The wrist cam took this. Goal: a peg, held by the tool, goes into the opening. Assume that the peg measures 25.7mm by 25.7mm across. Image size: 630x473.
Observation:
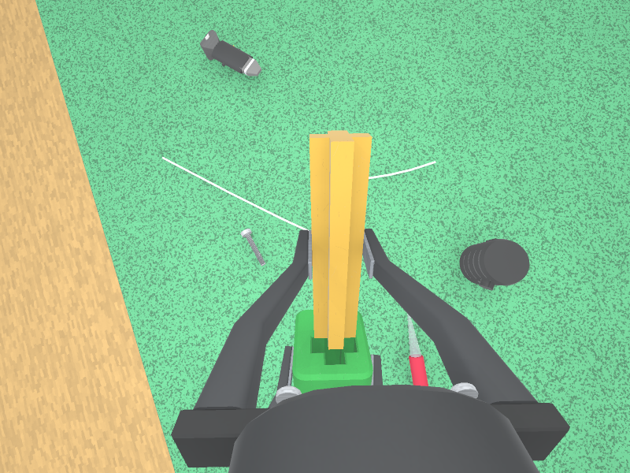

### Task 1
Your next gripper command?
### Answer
It's lined up and straight, so slide it straight in.

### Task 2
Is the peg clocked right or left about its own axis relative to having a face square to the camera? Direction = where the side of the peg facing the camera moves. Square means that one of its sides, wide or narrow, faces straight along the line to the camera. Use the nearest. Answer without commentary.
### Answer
Right

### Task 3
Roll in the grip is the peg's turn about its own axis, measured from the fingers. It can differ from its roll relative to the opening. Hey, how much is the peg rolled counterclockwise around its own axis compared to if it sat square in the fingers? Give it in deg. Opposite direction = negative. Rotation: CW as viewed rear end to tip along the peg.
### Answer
0.0

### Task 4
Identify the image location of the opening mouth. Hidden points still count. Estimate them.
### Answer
(334, 343)

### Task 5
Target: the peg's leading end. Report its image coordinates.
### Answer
(334, 332)

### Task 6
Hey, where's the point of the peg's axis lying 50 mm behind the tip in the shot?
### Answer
(336, 268)

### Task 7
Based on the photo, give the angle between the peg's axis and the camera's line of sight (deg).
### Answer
41.4 degrees

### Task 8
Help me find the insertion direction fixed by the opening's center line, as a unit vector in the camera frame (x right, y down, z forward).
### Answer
[0.02, 0.87, 0.49]

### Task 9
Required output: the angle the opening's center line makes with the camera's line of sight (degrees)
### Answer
39.3 degrees

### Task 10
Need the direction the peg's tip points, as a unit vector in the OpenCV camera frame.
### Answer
[0.02, 0.87, 0.49]

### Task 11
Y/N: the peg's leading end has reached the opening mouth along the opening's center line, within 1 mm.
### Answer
No

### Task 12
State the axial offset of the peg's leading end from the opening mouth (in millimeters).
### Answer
10.7 mm

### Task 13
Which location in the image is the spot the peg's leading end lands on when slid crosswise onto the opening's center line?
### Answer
(334, 332)

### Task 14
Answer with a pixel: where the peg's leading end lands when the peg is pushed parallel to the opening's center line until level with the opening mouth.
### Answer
(334, 343)
